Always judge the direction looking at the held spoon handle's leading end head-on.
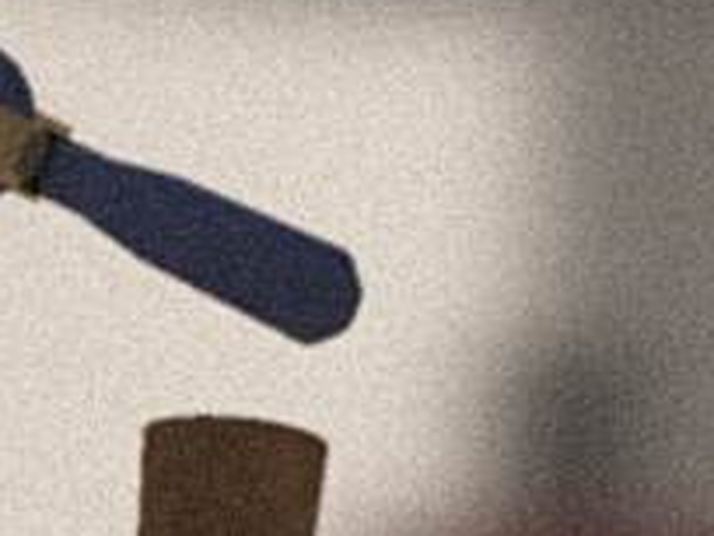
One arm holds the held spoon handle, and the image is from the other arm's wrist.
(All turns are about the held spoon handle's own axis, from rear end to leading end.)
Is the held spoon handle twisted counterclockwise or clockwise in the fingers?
Counterclockwise
